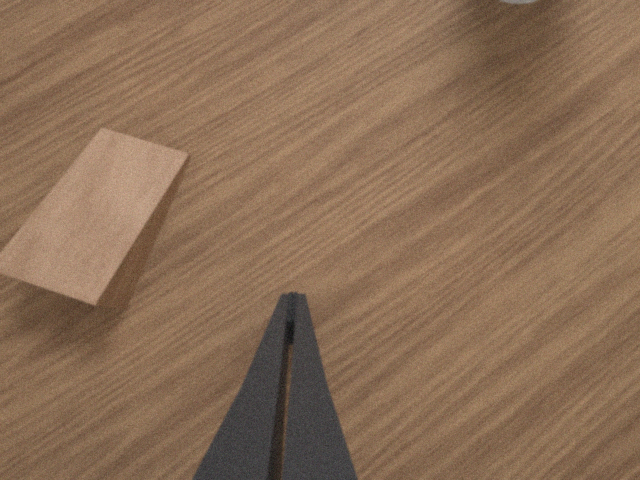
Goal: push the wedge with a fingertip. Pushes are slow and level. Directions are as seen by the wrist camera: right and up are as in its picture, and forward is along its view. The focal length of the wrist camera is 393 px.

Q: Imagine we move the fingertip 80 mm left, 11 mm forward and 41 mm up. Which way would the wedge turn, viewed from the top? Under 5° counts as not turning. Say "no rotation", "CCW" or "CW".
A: CCW

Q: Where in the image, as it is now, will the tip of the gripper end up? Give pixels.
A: (89, 192)

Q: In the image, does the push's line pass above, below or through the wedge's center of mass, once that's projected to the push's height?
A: Above it

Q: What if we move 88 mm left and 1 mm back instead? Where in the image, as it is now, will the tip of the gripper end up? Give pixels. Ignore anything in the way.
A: (49, 303)

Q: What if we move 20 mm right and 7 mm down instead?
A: (350, 324)
